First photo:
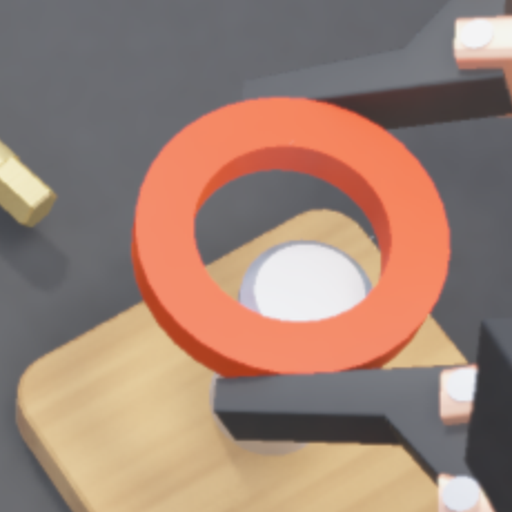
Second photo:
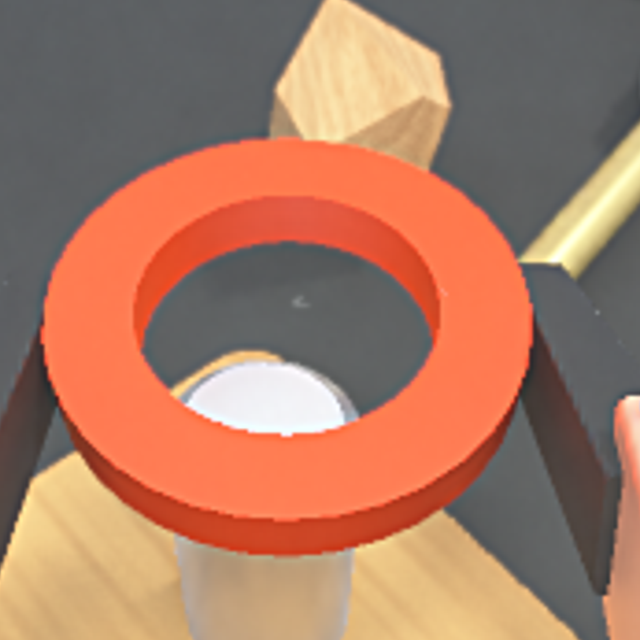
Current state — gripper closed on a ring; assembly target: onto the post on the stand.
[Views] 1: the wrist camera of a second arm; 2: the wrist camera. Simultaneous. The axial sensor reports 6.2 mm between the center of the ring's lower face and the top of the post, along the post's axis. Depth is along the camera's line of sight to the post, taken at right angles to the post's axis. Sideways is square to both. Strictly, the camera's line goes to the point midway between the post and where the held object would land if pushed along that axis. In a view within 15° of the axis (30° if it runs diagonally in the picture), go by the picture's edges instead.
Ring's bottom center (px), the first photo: [284, 253]
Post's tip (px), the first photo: [310, 293]
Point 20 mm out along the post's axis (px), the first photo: [336, 225]
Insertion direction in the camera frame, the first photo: [0.00, 0.40, 0.92]
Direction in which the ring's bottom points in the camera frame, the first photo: [-0.01, 0.39, 0.92]
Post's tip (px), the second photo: [262, 429]
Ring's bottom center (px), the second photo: [287, 349]
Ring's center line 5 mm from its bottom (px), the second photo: [286, 316]
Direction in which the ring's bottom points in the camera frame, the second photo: [0.01, 0.62, 0.78]
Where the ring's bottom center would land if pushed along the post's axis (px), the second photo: [287, 387]
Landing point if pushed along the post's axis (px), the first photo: [277, 273]
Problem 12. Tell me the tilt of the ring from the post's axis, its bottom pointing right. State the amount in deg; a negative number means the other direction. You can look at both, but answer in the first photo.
-1
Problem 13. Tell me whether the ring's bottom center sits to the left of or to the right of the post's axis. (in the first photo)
Left
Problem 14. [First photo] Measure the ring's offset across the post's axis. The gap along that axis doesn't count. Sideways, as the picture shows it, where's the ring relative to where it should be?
Too far left
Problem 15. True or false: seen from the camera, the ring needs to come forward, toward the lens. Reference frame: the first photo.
True
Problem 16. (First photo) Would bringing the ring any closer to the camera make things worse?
No
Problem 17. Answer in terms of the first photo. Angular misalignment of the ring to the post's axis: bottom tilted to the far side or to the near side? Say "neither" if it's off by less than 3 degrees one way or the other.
neither
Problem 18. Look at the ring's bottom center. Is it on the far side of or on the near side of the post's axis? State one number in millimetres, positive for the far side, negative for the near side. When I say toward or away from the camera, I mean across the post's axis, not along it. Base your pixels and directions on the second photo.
+5.0
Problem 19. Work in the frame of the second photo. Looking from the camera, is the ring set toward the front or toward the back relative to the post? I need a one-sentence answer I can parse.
It is set toward the back.
